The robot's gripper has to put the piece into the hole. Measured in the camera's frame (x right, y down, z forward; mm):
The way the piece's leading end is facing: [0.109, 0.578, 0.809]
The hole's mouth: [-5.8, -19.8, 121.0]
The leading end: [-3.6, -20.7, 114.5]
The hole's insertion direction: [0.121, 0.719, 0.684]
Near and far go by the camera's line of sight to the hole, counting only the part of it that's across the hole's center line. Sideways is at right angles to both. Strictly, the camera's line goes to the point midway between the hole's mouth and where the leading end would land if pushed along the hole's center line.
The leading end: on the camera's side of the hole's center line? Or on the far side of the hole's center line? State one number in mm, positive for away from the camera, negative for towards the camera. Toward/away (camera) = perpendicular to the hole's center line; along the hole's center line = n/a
-4
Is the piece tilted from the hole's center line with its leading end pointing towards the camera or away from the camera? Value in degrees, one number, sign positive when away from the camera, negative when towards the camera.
+11
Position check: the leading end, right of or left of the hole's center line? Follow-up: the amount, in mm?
right, 2 mm
